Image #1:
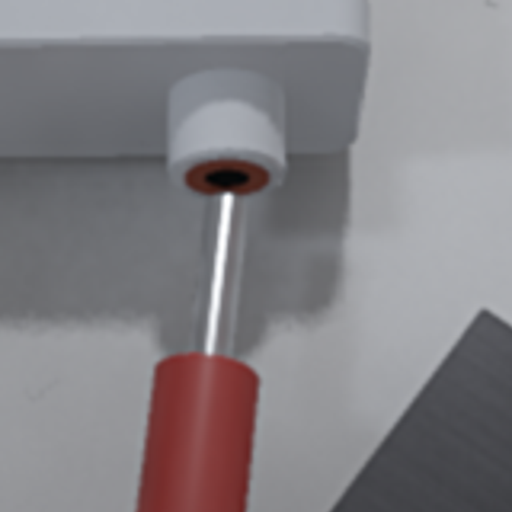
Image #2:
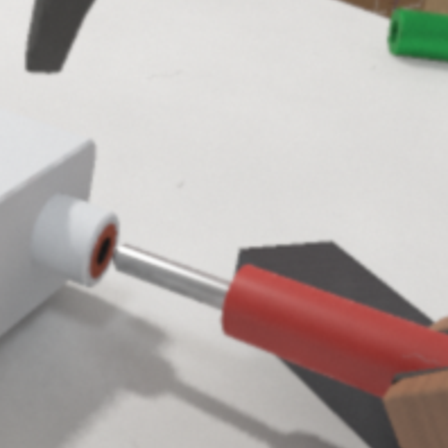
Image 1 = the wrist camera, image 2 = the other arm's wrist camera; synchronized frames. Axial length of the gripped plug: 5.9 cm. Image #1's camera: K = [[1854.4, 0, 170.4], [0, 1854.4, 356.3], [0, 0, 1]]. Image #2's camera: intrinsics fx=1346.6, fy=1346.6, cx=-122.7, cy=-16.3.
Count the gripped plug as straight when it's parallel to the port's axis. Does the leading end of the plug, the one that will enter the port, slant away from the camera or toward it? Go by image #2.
away
